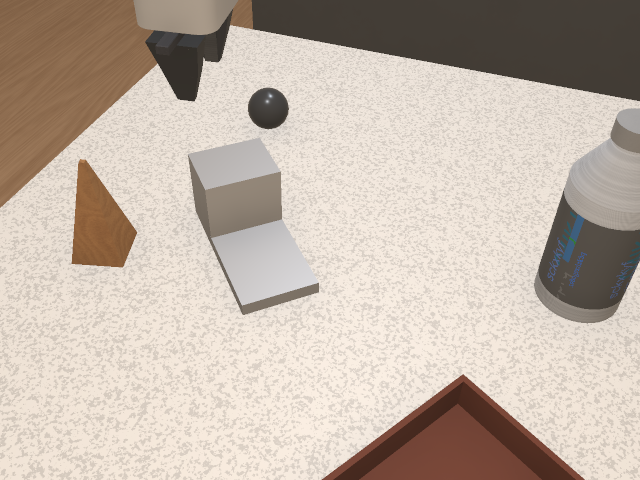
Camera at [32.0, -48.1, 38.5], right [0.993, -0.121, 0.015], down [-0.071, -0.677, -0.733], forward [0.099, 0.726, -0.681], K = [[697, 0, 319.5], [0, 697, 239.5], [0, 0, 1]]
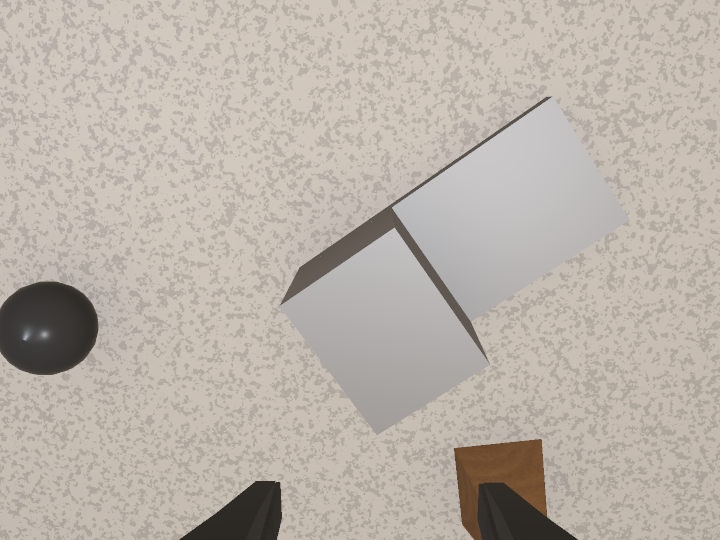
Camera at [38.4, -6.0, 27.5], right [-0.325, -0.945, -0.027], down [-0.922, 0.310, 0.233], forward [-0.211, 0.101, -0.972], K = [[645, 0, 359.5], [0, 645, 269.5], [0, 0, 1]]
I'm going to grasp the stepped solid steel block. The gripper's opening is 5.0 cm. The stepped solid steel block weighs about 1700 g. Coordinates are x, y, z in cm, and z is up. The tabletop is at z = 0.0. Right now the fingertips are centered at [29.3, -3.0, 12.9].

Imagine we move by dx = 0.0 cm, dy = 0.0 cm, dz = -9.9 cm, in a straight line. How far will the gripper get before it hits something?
About 7.0 cm

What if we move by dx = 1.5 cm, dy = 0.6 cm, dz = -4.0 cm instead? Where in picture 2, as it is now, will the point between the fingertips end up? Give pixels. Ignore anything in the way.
[346, 388]

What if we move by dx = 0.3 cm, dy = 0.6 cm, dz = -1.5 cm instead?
[353, 467]
